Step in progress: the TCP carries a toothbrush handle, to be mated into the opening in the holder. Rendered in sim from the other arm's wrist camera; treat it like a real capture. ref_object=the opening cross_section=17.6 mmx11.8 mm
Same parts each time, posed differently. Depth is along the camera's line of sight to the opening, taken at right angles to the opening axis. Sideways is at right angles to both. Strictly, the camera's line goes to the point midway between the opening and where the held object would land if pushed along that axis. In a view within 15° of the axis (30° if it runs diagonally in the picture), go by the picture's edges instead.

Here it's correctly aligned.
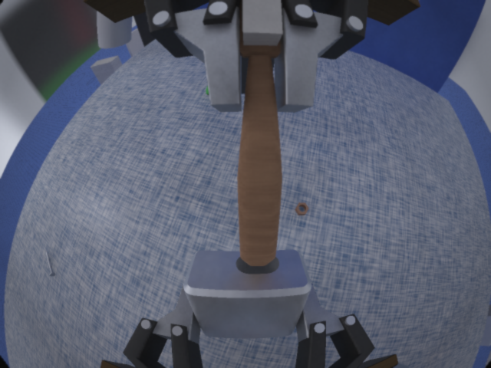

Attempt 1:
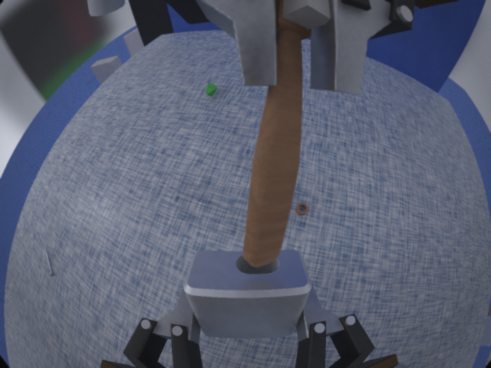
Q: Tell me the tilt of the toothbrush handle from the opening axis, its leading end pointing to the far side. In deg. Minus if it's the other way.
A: -1

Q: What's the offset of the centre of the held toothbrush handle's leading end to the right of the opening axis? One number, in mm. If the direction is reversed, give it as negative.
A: +0.9

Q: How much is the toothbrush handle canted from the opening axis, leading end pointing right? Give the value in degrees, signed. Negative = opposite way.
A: -6
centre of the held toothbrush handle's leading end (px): [260, 260]
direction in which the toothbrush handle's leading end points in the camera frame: [-0.09, 0.93, 0.35]

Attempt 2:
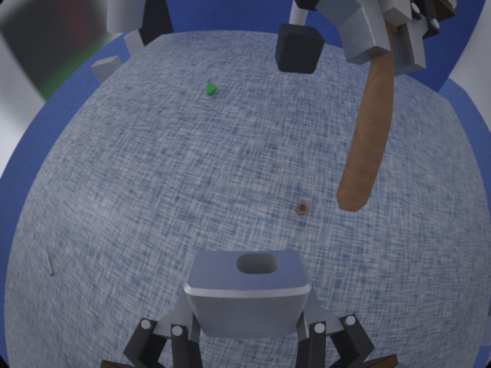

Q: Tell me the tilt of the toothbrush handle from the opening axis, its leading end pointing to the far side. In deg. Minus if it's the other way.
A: -5

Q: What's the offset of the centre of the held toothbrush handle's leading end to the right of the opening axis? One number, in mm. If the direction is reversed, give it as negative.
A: +31.2

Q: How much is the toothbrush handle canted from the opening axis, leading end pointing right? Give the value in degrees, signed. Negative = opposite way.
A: -9
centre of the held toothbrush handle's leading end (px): [347, 208]
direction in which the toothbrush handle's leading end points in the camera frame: [-0.17, 0.93, 0.34]
